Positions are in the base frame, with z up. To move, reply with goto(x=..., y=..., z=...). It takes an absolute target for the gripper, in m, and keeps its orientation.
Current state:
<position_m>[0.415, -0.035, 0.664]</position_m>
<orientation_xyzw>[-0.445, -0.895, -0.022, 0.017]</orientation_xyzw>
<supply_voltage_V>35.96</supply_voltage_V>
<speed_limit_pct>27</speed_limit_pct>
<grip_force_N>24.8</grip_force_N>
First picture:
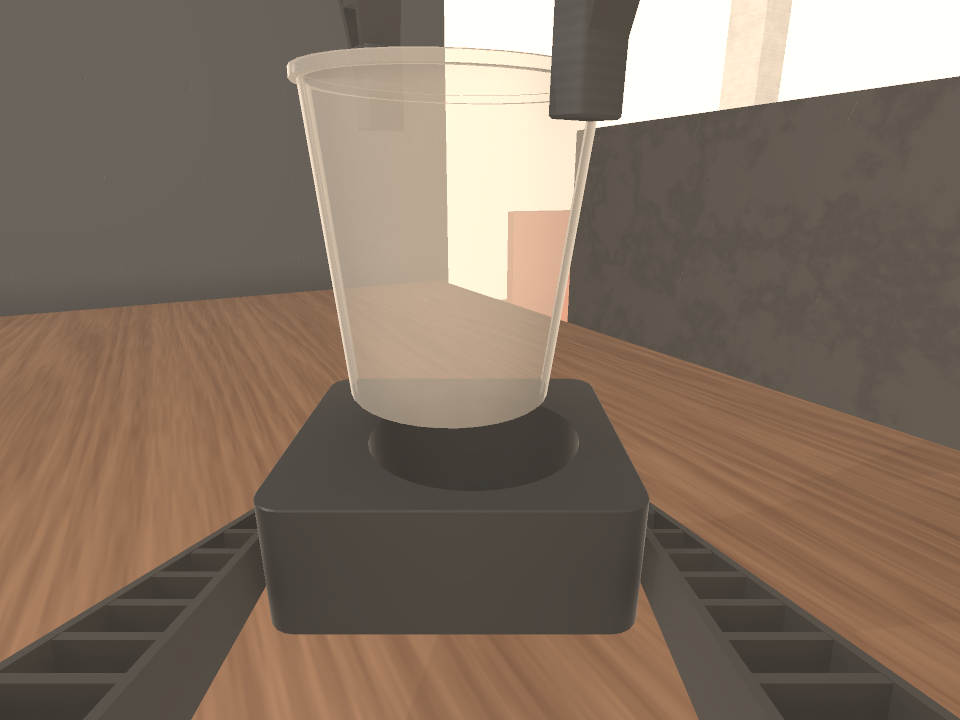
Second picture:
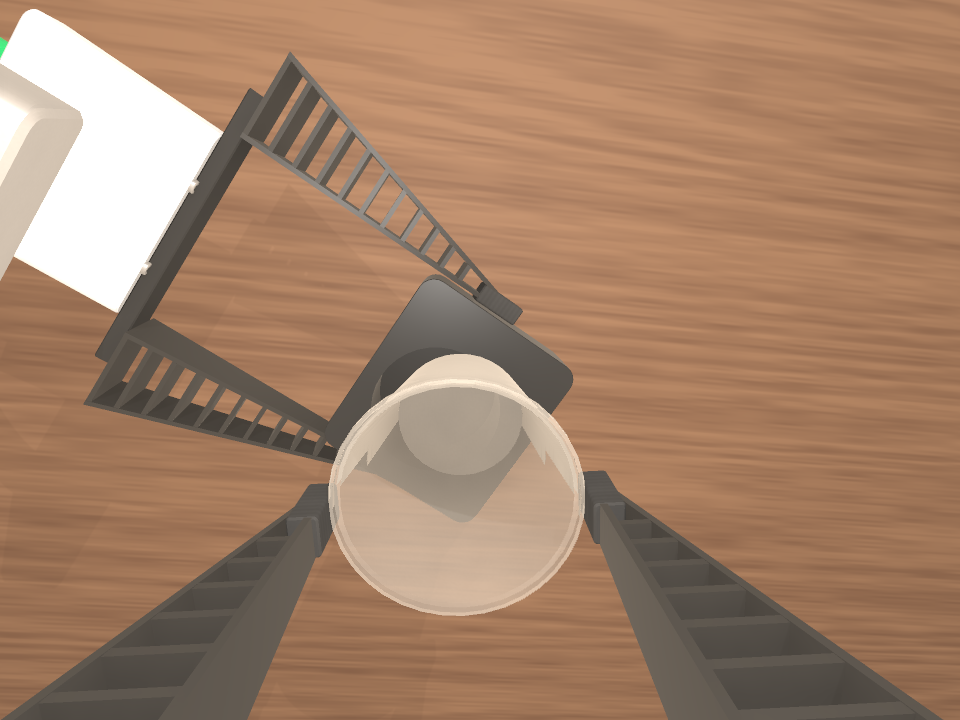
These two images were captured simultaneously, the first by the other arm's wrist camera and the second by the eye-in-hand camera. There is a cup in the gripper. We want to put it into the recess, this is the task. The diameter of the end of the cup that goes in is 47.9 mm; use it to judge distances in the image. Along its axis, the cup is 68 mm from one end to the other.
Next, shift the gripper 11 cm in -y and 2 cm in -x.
goto(x=0.395, y=-0.145, z=0.664)
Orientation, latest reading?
[-0.445, -0.895, -0.022, 0.017]
